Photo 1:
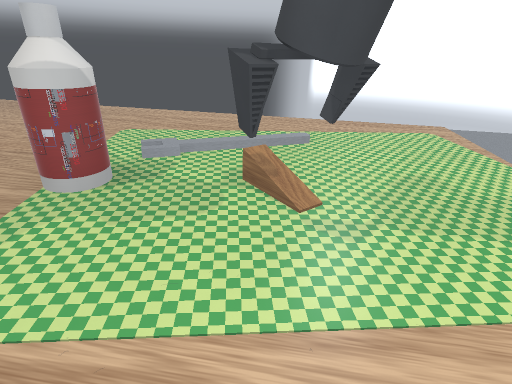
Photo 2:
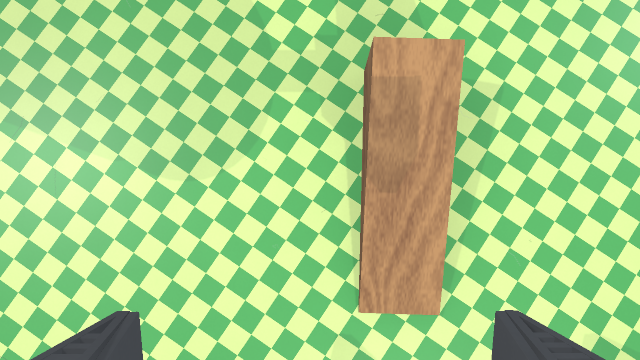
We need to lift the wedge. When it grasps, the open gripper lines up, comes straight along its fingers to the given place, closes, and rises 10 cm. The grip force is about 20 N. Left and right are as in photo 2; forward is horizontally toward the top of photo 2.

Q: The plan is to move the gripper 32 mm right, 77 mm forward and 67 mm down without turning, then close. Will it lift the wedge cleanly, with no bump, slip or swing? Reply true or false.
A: true
